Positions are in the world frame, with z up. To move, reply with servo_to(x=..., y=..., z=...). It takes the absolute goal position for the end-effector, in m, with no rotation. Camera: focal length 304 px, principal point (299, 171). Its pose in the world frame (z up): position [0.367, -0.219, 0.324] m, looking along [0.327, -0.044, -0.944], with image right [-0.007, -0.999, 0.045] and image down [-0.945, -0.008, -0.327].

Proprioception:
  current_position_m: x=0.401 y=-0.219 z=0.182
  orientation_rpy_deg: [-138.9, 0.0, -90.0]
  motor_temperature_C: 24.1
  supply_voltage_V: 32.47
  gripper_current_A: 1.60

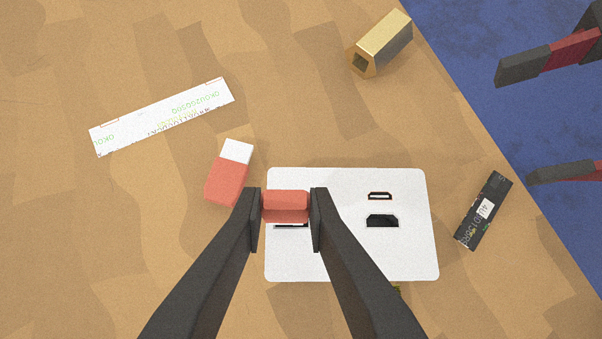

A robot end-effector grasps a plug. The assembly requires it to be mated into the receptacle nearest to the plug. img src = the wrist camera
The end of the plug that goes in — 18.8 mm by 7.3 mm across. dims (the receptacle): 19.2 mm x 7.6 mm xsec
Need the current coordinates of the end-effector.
x=0.401 y=-0.219 z=0.182
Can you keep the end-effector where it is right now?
servo_to(x=0.401, y=-0.219, z=0.182)
